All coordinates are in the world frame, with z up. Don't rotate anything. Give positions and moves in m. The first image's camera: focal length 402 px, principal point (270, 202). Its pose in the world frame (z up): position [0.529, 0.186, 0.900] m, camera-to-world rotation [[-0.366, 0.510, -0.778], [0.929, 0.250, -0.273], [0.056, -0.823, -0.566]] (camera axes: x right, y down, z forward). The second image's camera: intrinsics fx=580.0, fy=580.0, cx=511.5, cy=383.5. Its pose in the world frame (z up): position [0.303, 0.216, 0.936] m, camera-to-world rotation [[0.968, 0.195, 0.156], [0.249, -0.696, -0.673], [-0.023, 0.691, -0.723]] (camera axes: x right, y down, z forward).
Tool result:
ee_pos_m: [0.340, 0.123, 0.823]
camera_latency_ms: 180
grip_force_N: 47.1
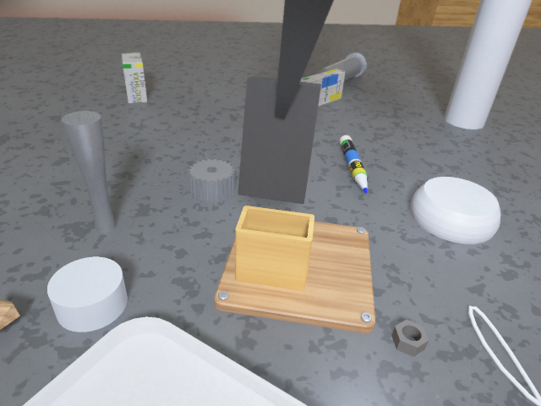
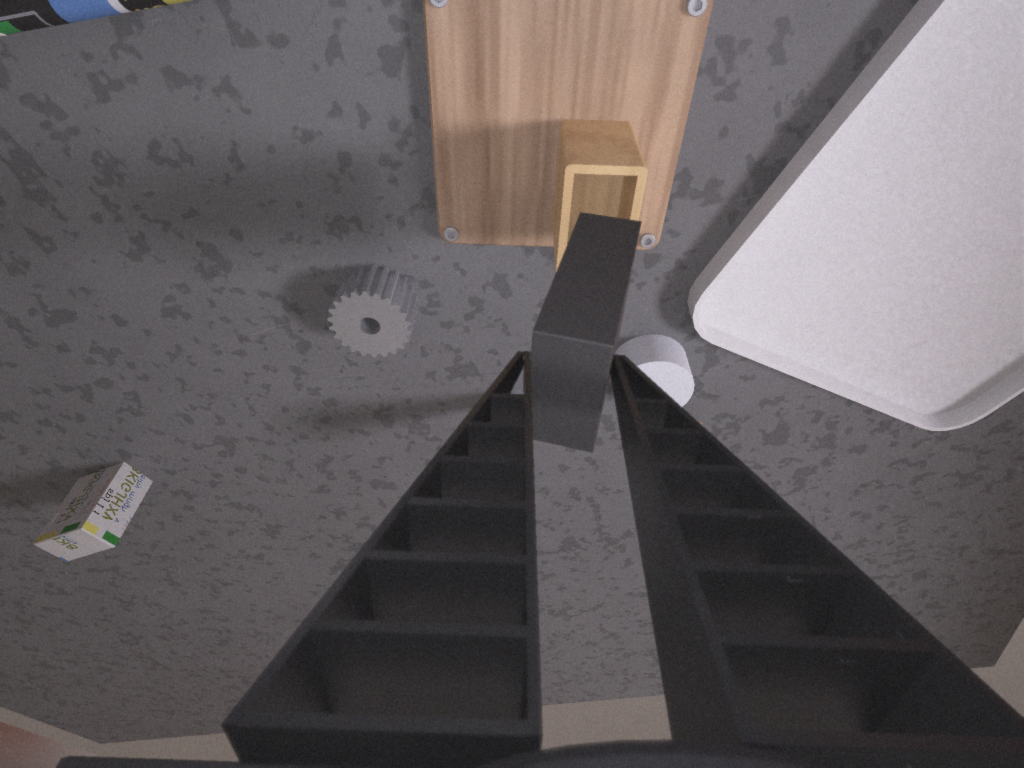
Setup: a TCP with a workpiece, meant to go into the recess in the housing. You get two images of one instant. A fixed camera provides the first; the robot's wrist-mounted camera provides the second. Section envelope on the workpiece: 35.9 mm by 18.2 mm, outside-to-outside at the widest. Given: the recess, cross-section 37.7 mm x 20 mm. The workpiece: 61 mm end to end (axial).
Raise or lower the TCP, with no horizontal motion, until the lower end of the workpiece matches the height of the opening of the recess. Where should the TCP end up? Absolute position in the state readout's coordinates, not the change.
[0.340, 0.123, 0.804]
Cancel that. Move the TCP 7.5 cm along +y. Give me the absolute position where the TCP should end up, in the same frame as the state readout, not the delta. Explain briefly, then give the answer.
Now at [0.340, 0.123, 0.823]
Move by [0.000, 0.075, 0.000]
x: 0.340 + 0.000 = 0.340
y: 0.123 + 0.075 = 0.198
z: 0.823 + 0.000 = 0.823
=> [0.340, 0.198, 0.823]
